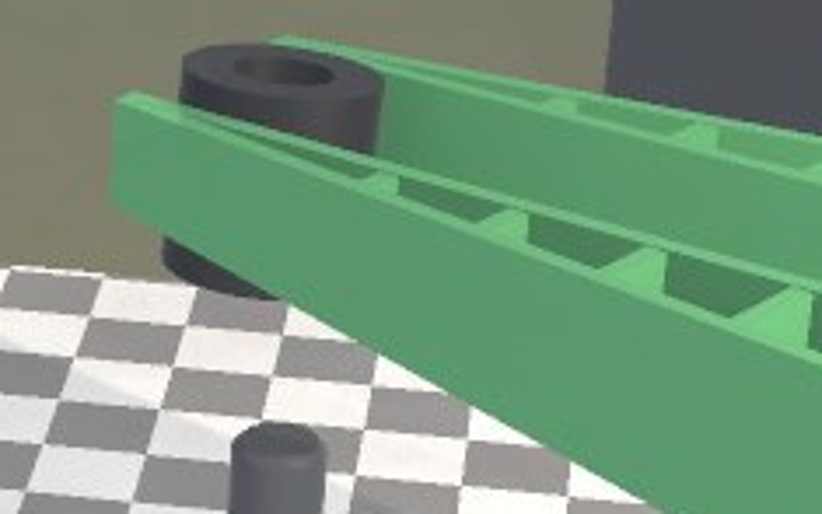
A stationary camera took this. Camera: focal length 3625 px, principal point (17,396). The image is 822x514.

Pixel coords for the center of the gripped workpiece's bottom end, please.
(259,269)

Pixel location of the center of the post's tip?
(280,439)

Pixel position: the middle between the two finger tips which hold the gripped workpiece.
(200,118)

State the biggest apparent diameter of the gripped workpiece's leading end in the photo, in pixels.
199 px

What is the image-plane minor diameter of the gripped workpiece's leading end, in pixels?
60 px

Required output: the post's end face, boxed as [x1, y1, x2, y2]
[241, 422, 319, 457]

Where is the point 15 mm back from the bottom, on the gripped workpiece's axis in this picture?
(278,110)

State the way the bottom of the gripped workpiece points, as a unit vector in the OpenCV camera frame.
[-0.09, 0.93, 0.34]

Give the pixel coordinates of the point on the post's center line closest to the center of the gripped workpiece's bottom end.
(288,308)

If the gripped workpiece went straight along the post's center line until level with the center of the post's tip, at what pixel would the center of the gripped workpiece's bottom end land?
(252,397)

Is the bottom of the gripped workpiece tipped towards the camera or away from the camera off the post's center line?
Towards

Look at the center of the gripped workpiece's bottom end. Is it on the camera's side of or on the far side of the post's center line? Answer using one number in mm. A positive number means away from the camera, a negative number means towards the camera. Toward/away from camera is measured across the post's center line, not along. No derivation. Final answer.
8.3

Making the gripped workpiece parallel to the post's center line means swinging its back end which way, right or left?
Left
